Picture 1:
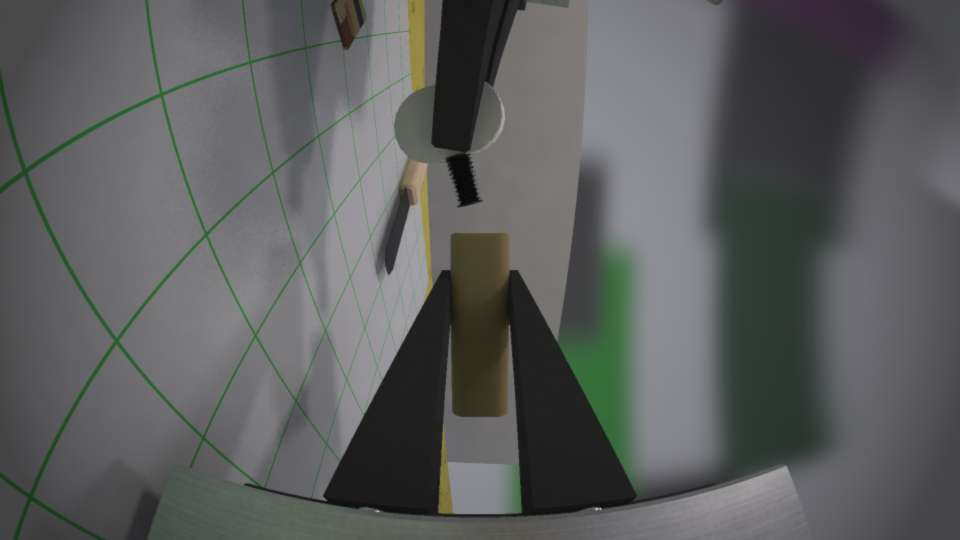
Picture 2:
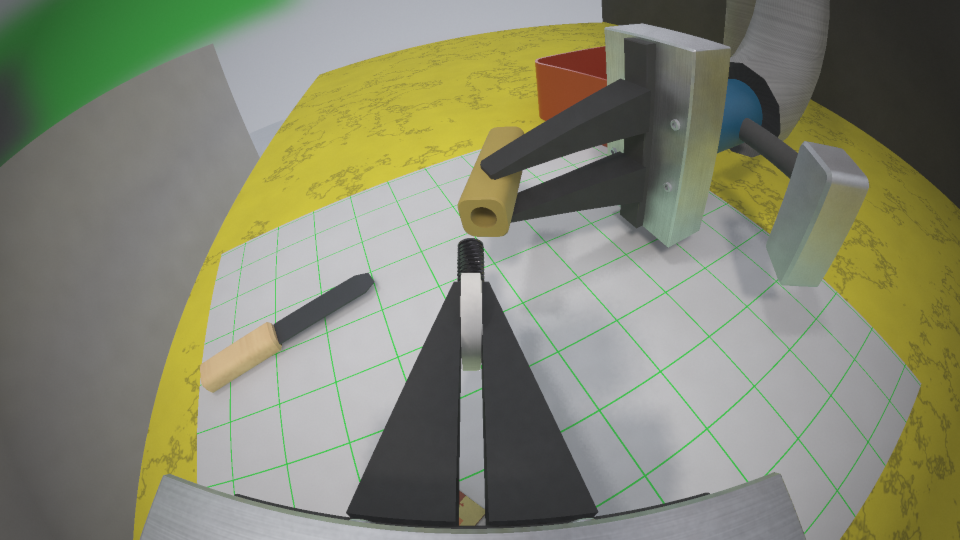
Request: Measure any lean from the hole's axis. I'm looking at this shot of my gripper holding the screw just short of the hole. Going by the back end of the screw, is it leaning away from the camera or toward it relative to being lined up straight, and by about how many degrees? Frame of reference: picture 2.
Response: Away from the camera, 9°
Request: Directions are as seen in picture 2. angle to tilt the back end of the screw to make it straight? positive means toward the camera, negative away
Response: +9°
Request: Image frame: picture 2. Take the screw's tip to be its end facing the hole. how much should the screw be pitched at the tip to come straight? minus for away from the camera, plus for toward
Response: -9°
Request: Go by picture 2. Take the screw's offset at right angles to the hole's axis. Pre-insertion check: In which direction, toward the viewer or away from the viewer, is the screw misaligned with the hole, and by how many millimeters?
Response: Away from the viewer, 5 mm
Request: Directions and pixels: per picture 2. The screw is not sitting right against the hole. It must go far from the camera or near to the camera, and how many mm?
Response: Near to the camera, by 5 mm.
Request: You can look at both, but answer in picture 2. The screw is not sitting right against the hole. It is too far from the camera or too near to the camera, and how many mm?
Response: Too far from the camera, by 5 mm.
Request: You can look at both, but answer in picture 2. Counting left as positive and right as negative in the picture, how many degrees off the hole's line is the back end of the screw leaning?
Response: -16°
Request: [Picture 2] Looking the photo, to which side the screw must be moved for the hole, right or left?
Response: Right
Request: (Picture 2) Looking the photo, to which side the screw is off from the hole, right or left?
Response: Left
